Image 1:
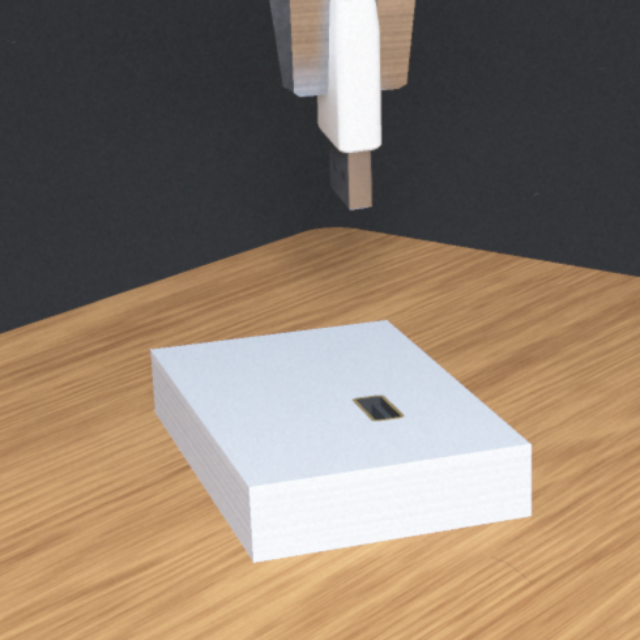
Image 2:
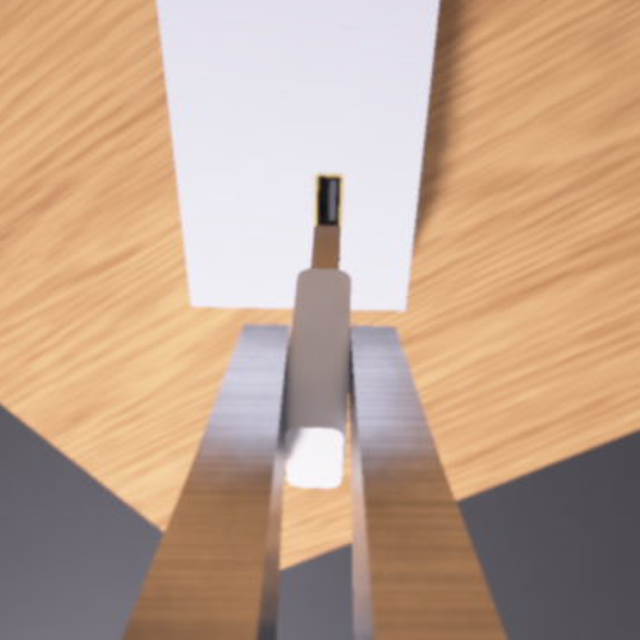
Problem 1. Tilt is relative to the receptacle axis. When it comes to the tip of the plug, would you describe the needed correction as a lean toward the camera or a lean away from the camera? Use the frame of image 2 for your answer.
Away

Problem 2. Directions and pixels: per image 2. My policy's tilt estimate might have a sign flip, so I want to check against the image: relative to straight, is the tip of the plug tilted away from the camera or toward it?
The tip is tilted toward the camera.

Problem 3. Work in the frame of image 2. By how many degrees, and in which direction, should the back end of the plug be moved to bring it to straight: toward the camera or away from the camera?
9°, toward the camera

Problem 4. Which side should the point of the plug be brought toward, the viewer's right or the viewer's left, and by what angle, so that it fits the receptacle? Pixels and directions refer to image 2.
The viewer's left, 2°

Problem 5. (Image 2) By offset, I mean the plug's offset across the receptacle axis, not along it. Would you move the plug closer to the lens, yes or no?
No

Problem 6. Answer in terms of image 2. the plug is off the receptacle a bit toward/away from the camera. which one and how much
toward, 11 mm
